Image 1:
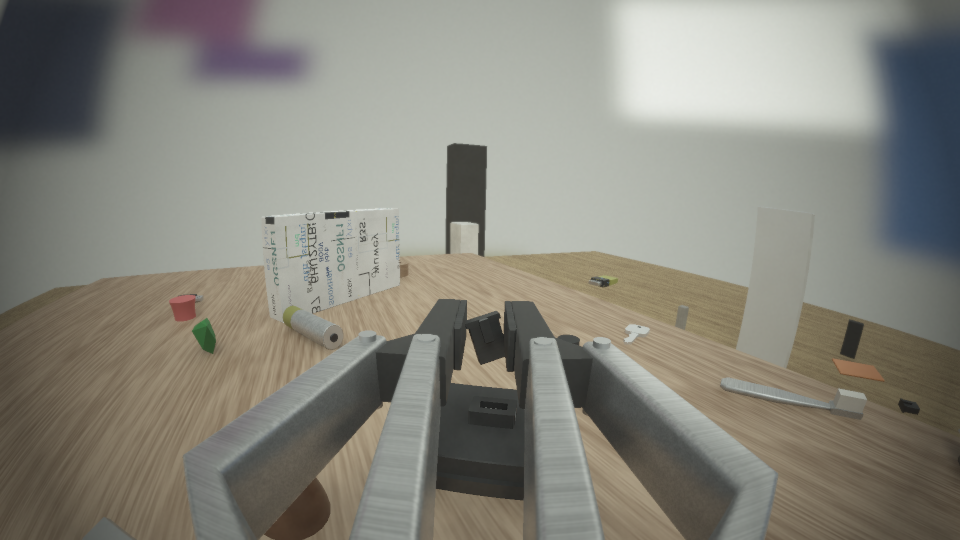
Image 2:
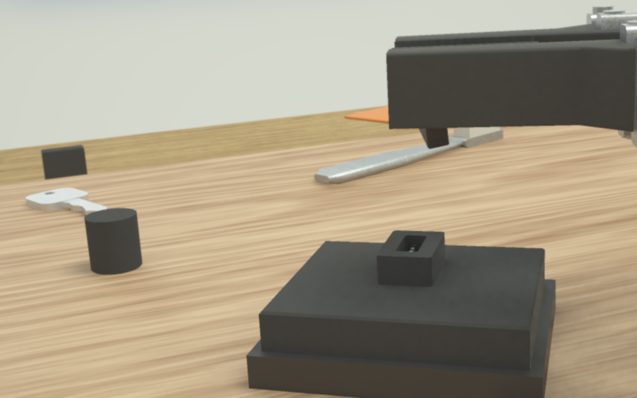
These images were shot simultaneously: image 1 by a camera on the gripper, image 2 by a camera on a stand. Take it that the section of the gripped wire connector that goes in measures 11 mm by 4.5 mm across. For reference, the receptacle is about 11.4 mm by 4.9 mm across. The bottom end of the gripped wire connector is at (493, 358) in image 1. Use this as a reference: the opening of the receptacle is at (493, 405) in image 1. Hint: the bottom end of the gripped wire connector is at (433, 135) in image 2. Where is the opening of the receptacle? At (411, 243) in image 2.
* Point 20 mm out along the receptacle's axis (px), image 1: (495, 361)
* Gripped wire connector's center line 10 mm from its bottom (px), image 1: (486, 333)
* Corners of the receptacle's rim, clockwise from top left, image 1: (480, 400), (508, 403), (506, 410), (478, 407)
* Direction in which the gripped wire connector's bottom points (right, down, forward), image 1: [0.28, 0.95, 0.11]
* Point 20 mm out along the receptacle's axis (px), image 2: (408, 153)
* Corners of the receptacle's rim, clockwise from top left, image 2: (405, 235), (427, 235), (417, 251), (395, 251)
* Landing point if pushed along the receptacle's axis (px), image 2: (436, 244)
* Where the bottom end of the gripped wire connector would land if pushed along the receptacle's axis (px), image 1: (491, 412)
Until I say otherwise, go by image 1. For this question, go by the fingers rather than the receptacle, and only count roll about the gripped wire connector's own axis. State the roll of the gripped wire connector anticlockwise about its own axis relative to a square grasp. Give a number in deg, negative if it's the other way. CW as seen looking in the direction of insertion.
12
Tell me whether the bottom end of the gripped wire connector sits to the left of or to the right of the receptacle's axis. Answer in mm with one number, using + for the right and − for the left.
-1
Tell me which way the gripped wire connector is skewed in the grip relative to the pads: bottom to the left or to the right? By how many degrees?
18 degrees right
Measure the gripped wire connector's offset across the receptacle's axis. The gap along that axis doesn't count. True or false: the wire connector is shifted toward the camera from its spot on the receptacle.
True
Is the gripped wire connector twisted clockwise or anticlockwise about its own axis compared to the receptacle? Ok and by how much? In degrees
22 degrees anticlockwise
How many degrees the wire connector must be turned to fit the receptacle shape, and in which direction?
22° clockwise
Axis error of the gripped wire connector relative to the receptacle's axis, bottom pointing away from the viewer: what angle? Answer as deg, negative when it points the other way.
-4
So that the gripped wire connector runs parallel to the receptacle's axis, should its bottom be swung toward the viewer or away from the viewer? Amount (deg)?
4 degrees away
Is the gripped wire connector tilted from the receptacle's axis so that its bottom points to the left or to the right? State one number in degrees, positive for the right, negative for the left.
18
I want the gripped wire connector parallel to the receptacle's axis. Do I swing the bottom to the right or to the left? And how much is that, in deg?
18 degrees left
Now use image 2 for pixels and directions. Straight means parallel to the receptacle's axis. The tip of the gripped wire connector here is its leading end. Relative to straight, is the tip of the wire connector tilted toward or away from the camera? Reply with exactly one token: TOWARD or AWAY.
AWAY
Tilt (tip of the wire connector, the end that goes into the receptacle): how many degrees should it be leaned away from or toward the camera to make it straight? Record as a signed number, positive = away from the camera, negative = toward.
-17°
